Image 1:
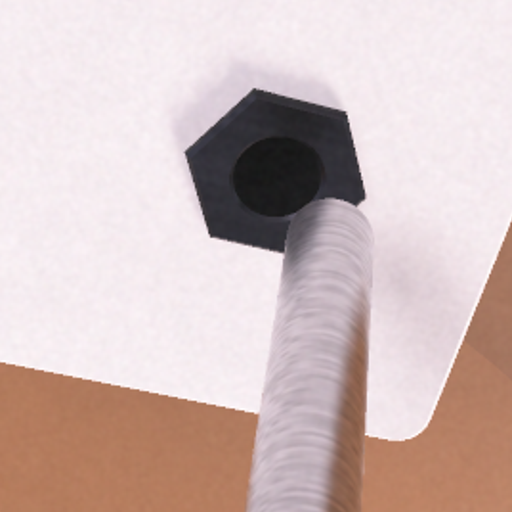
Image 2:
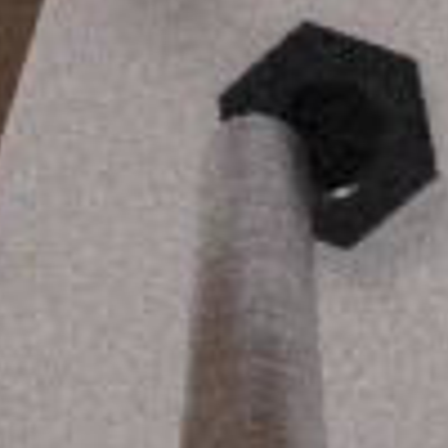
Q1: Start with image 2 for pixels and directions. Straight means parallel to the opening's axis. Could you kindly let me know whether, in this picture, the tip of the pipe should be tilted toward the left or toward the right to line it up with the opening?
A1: The tip should be tilted toward the right.
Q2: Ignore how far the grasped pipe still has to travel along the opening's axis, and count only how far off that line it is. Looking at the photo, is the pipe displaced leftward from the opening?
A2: Yes
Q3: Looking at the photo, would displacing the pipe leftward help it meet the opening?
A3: No
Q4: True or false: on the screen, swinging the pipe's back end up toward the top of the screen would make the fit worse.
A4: False
